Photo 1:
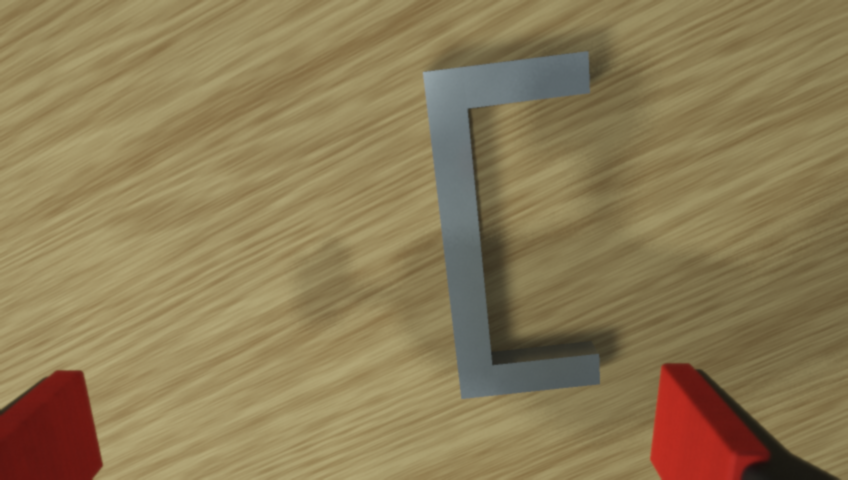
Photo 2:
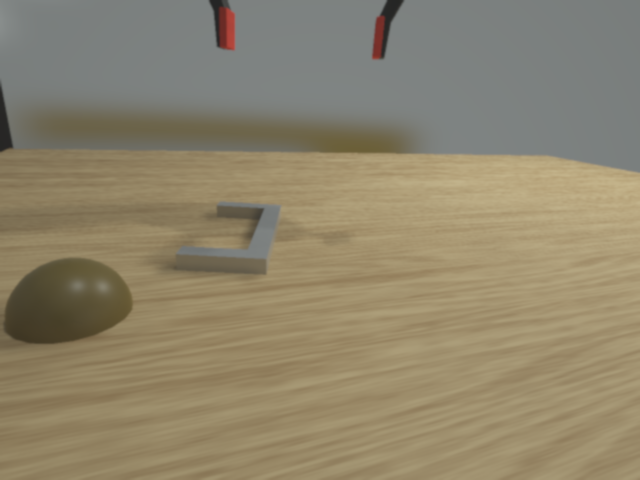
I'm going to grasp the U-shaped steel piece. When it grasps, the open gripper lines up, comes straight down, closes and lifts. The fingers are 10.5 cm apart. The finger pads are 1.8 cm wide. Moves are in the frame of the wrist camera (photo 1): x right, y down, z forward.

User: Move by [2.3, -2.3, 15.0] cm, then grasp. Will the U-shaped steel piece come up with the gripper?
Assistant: Yes.

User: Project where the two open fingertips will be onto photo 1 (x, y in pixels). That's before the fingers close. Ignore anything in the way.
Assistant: [338, 262] and [571, 260]

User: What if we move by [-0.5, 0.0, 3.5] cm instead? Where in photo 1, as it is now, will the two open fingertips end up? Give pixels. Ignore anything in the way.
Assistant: [155, 375] and [576, 370]

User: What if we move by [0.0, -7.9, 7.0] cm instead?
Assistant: [225, 95] and [563, 90]

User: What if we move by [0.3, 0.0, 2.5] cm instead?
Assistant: [167, 385] and [622, 380]

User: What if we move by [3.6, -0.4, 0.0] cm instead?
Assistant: [285, 396] and [845, 390]
